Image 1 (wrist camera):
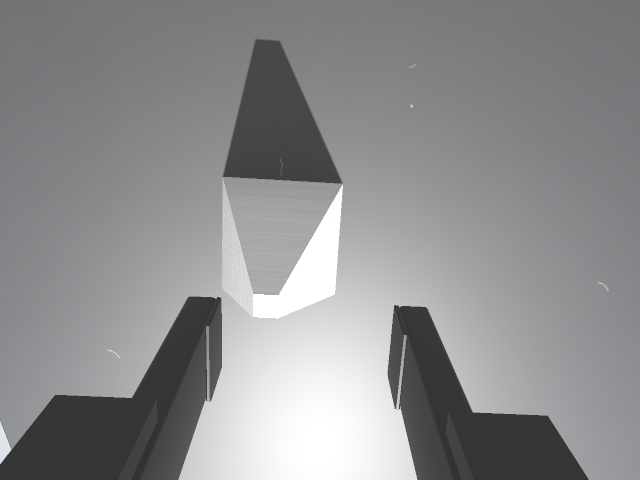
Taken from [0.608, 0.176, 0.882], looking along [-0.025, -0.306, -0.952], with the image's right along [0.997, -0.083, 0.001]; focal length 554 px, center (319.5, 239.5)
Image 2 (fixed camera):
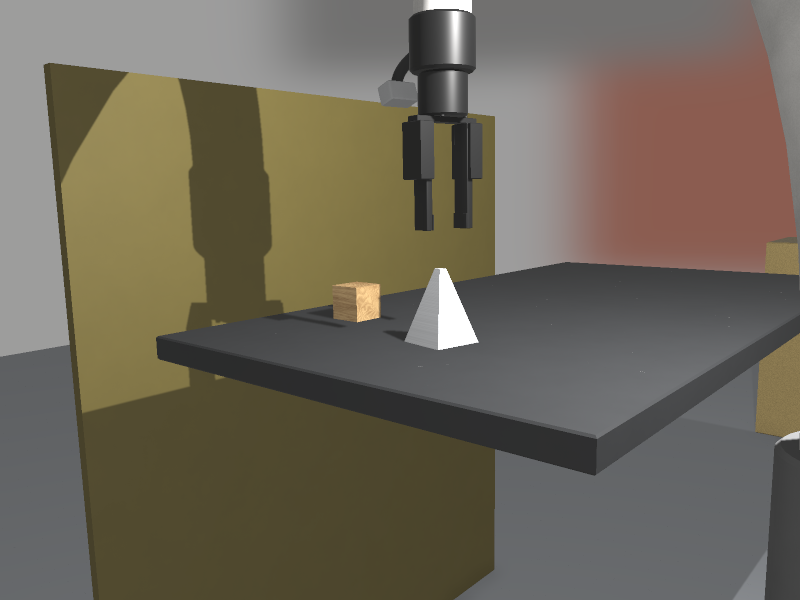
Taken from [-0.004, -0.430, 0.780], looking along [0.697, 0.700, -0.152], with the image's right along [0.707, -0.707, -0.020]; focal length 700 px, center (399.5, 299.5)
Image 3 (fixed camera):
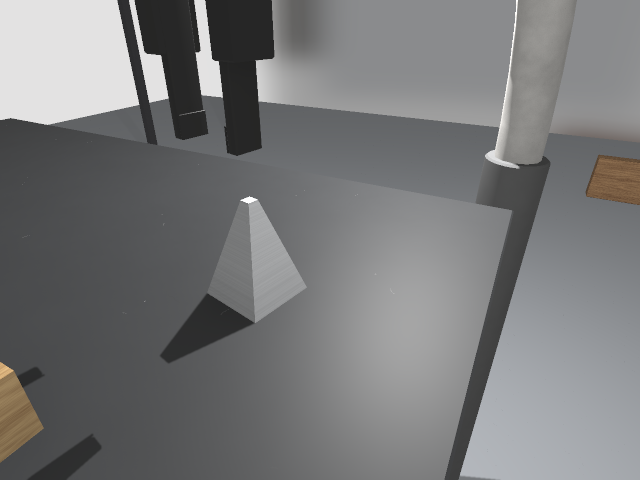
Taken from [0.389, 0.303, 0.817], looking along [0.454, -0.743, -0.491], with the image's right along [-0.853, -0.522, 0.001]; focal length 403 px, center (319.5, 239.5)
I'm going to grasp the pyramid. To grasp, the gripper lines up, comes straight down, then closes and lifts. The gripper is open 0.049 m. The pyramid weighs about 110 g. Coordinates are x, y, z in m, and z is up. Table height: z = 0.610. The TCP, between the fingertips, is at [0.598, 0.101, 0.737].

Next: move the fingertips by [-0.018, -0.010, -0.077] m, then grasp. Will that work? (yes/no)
yes

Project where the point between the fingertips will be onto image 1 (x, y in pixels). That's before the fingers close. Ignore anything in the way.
[270, 275]

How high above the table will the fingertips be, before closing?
0.050 m

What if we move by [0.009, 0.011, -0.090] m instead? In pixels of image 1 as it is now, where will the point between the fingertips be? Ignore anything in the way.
[330, 216]

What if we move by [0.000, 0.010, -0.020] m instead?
[305, 279]

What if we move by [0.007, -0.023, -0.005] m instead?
[335, 391]

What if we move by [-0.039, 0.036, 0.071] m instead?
[14, 366]
